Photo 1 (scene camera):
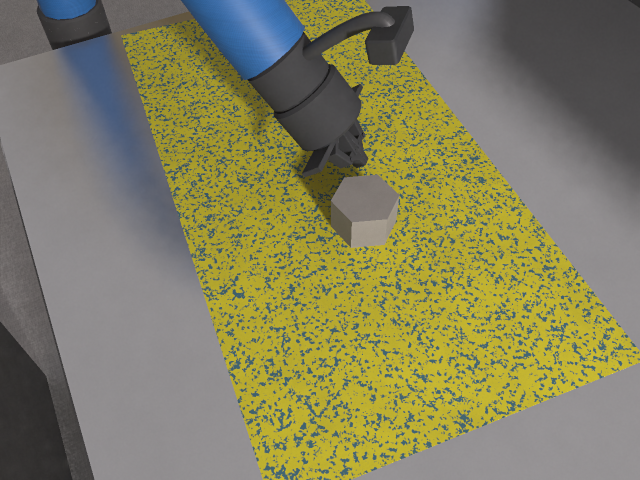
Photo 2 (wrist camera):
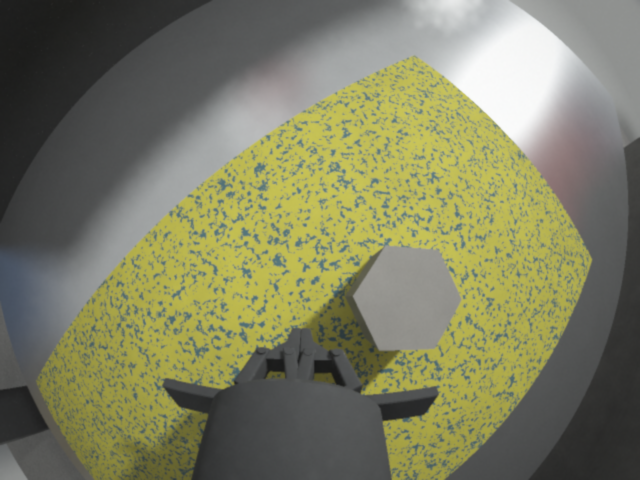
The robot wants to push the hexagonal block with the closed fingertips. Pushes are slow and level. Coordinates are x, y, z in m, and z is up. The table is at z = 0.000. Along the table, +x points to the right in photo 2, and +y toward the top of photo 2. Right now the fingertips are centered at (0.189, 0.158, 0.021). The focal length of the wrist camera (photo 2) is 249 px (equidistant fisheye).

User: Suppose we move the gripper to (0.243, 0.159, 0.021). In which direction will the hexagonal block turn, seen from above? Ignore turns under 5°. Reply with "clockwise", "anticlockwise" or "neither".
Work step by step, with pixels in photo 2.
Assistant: The push goes from (301, 335) to (387, 331).
In photo 2, it goes mostly right.
The center of mass is at (400, 298).
The push's line passes below the center of mass.
Pushing right, below the center of mass, turns it counterclockwise.
Answer: anticlockwise
